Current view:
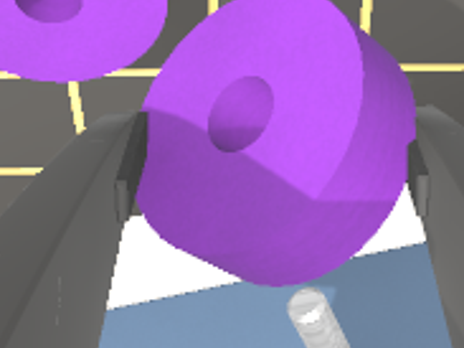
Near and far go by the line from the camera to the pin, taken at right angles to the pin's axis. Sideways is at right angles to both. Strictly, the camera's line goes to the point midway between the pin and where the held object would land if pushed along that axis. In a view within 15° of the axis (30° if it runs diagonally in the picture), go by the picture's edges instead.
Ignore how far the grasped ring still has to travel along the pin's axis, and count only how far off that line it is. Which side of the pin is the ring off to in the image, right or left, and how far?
Right, 9 mm
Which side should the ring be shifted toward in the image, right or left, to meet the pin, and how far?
Left, 9 mm
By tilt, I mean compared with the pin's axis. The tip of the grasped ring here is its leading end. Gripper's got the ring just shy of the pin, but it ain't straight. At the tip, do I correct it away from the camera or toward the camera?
Toward
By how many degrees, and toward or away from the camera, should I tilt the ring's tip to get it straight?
5 degrees, toward the camera.
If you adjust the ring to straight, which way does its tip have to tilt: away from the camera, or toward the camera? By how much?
Toward the camera, 5 degrees
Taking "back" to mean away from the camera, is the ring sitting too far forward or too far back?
too far back
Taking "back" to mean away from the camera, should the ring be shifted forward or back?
forward
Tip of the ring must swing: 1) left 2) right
1
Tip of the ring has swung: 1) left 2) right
2
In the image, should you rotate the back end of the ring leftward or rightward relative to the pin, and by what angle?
Rightward, 21°
